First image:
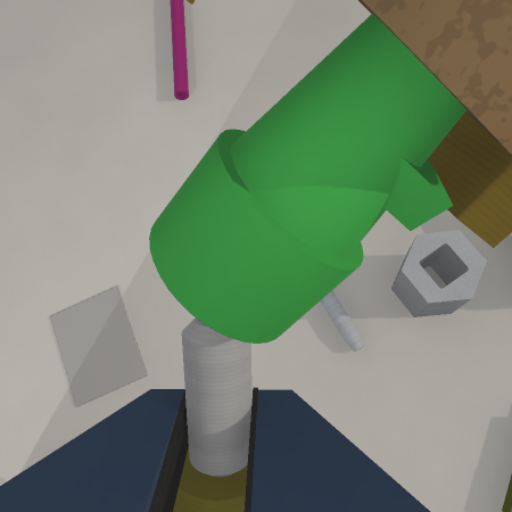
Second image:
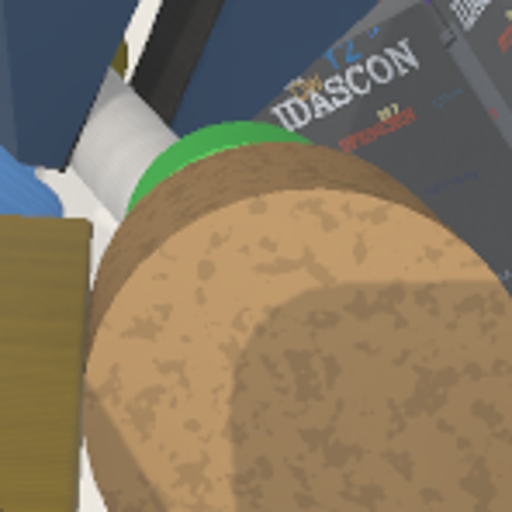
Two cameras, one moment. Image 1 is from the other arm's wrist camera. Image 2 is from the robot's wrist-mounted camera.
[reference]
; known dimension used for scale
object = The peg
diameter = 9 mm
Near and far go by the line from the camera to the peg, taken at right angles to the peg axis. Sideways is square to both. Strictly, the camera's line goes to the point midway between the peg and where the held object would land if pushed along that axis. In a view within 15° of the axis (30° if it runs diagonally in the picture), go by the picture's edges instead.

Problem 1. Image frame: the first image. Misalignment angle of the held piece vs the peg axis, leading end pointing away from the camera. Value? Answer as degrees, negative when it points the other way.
+25
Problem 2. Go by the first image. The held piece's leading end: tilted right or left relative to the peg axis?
Left
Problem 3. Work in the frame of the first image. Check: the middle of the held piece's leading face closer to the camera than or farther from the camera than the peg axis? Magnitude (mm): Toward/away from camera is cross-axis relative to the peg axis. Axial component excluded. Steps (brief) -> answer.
The first image: leading end at (223, 274), peg at (216, 318)
The second image: leading end at (241, 238), peg at (188, 225)
Let g be the gap along the axis, d the offset away from the first image's camera, and s the offset to the right in the first image
s ≈ 1.0 mm
In the first image it looks 5.1 mm out along the axis: 0.93 g + 0.38 d = 5.1
In the second image it looks 2.5 mm across the axis (right is positive): -0.79 d - 0.61 s = 2.5
Solving: g = 7.1 mm, d = -3.9 mm
Answer: Closer, 3.9 mm
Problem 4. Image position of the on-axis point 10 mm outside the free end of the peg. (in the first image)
(213, 243)
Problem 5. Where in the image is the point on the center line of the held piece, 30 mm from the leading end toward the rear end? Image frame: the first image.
(425, 56)
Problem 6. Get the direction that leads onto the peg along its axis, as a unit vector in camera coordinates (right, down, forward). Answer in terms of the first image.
[0.00, 0.95, 0.31]
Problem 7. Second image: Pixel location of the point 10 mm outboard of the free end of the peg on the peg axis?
(253, 298)
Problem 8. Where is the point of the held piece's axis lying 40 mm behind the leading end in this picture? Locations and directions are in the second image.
(294, 375)
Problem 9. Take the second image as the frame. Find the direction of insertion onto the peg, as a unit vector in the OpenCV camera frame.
[-0.46, -0.58, 0.67]
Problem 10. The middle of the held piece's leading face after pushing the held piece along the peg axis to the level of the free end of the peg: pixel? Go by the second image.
(195, 188)
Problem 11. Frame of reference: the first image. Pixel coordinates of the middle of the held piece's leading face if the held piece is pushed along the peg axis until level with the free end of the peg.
(224, 330)
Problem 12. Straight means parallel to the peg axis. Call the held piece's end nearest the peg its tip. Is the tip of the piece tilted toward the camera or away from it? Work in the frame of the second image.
away
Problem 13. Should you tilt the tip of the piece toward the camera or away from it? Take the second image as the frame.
toward
